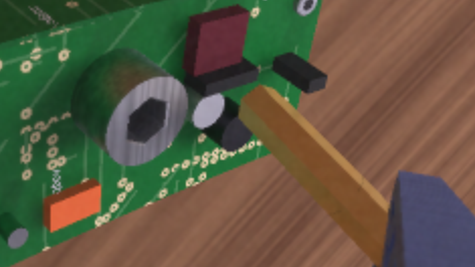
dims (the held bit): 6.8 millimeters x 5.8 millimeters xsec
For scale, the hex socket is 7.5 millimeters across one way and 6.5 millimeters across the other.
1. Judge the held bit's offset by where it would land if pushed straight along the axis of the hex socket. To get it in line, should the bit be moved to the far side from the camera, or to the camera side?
To the camera side, 11 mm.
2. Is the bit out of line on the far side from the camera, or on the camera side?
On the far side from the camera, 11 mm.
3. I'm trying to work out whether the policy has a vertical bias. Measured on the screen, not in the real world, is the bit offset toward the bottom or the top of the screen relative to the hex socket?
Top
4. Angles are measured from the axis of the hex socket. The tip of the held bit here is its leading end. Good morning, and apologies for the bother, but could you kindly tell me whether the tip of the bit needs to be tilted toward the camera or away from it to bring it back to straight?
Toward
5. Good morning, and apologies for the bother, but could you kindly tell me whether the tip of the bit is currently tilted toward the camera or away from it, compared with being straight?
Away
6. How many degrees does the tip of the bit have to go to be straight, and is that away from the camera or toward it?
4°, toward the camera
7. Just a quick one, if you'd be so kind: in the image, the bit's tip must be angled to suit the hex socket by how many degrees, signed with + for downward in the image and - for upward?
+8°
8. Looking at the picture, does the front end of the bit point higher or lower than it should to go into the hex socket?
higher
